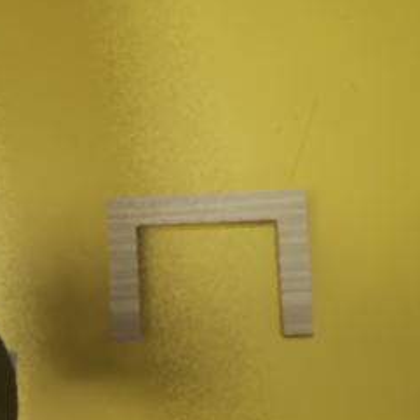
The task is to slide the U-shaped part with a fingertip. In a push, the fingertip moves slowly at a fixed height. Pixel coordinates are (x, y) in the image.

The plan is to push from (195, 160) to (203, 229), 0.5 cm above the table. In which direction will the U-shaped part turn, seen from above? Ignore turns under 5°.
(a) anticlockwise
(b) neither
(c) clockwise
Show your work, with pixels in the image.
In the image, it goes mostly down.
The center of mass is at (207, 247).
The push's line passes through the center of mass.
Pushing down, through the center of mass, slides it with almost no turn.
Answer: b
